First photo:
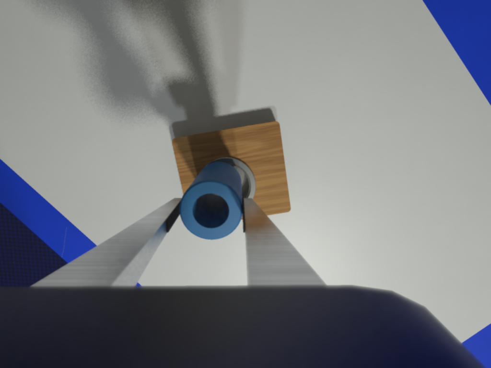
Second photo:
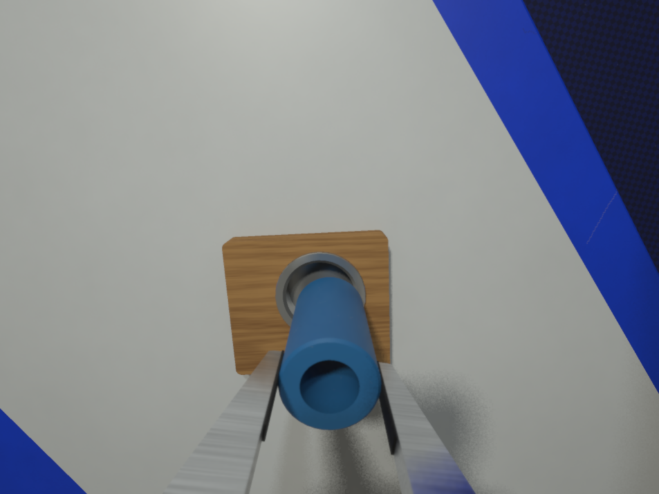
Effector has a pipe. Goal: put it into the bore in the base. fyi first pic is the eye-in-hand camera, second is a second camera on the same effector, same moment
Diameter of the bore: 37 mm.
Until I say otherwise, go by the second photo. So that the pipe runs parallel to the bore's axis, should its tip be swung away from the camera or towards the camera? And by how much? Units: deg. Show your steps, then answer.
If it were straight, the pipe would be seen about 22° from end-on
It's seen about 22° from end-on
Its tail end leans 22 - 22 = 0°
So: 0°

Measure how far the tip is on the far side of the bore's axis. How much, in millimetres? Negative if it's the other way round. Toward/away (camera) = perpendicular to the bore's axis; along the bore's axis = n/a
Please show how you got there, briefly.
The second photo: tip at (329, 309), bore at (320, 296)
The first photo: tip at (219, 183), bore at (226, 186)
Let g be the gap along the axis, d the offset away from the second photo's camera, and s the offset to the right in the second photo
s ≈ 5.0 mm
In the second photo it looks 6.2 mm out along the axis: 0.35 g + 0.94 d - 0.03 s = 6.2
In the first photo it looks -1.4 mm out along the axis: 0.24 g - 0.93 d + 0.27 s = -1.4
Solving: g = 6.0 mm, d = 4.5 mm
So: 4.5

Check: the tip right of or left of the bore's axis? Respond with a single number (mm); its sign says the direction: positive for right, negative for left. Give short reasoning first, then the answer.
Tip at (329, 309), bore at (320, 296)
Gap along the axis ≈ 6.2 mm
Pushed straight in, it lands at (329, 305)
Its miss has a component of 9.4 px right
Scale that way ≈ 1.87 px/mm
Offset = 9.4 / 1.87 = 5.0 mm
So: 5.0

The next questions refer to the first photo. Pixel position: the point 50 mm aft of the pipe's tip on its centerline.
(213, 201)

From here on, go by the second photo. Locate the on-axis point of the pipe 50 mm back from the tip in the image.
(329, 358)

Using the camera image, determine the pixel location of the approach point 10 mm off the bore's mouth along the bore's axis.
(319, 303)

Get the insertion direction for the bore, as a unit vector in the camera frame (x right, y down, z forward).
[0.00, -0.22, 0.98]

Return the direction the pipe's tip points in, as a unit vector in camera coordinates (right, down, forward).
[0.00, -0.22, 0.98]

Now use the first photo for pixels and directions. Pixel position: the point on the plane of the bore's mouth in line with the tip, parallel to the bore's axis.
(220, 181)
